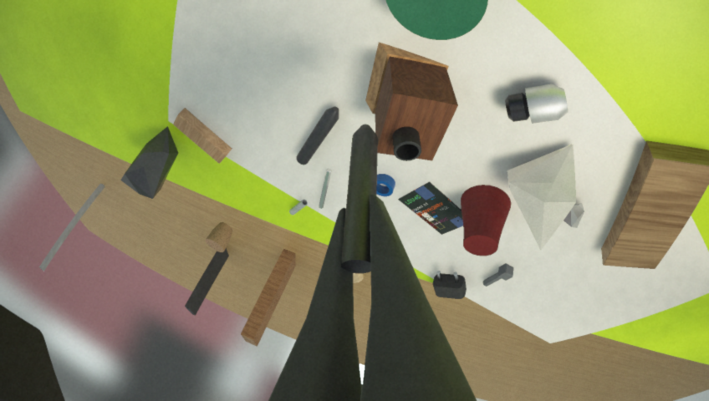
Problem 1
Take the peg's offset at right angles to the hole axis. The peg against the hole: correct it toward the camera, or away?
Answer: away
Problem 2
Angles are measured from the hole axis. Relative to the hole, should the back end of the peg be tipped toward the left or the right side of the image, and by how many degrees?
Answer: Toward the right side, 2 degrees
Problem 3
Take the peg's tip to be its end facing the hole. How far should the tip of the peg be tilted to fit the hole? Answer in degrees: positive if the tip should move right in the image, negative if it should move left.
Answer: -2°
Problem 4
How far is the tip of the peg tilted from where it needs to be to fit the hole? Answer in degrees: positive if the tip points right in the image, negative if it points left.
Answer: +2°
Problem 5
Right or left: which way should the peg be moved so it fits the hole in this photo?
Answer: right
